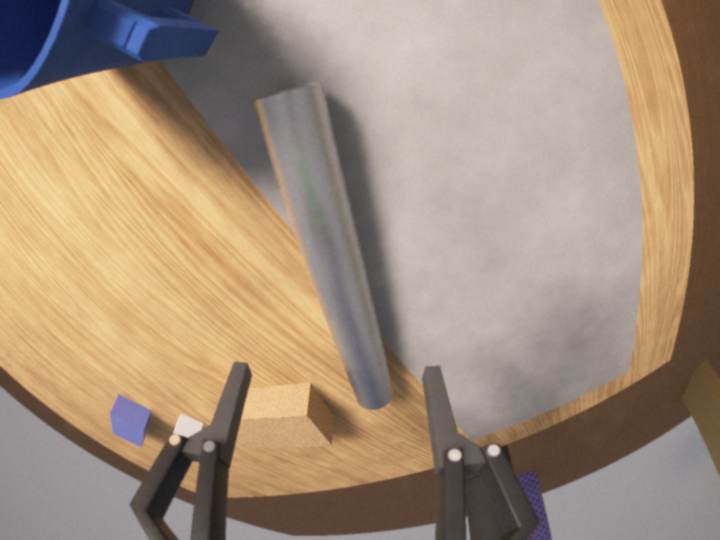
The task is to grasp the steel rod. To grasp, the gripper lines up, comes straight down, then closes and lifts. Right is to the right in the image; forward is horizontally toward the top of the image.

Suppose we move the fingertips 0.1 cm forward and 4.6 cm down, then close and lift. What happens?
It slips out of the fingers as they lift.
